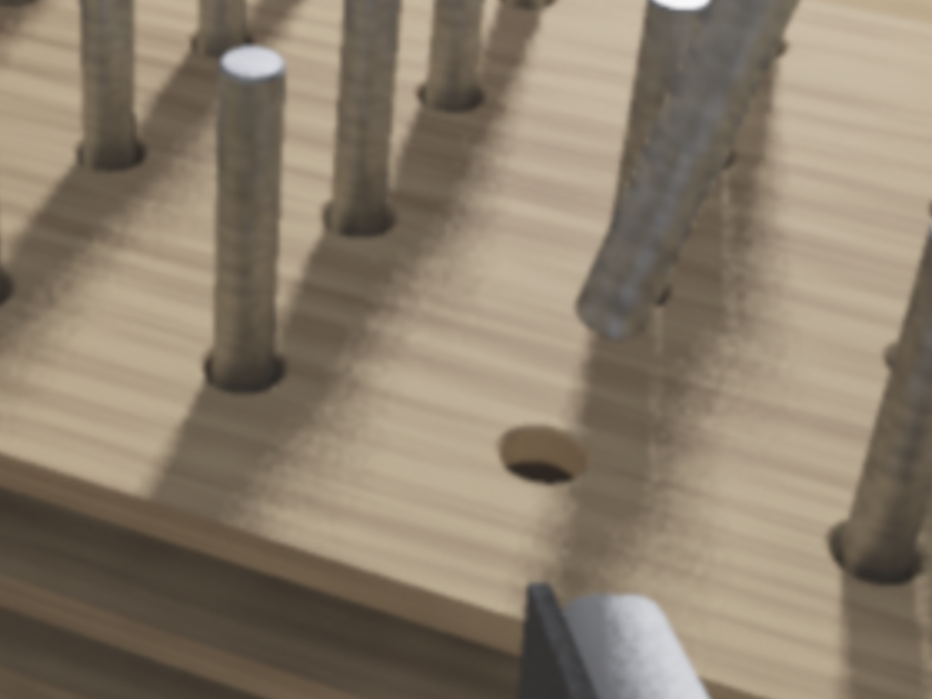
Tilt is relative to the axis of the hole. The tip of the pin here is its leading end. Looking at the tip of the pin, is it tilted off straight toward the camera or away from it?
Toward

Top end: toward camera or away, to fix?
toward

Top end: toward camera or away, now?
away

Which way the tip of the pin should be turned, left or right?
It should be turned to the right.

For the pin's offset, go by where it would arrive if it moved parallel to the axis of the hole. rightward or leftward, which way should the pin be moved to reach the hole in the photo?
leftward

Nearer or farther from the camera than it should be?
nearer
